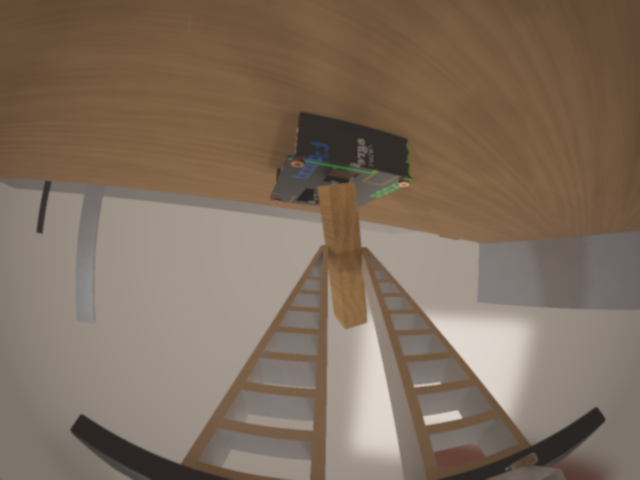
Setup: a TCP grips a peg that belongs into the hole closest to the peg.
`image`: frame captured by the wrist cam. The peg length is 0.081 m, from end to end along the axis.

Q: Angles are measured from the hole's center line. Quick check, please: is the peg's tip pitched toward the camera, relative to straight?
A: Yes
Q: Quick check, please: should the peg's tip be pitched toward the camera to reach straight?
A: No
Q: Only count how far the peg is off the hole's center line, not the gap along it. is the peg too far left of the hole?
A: yes
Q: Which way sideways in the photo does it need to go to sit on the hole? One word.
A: right
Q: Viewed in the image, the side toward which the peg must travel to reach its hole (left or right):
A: Right
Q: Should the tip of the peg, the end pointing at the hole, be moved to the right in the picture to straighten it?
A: Yes
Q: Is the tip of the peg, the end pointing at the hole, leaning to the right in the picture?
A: No
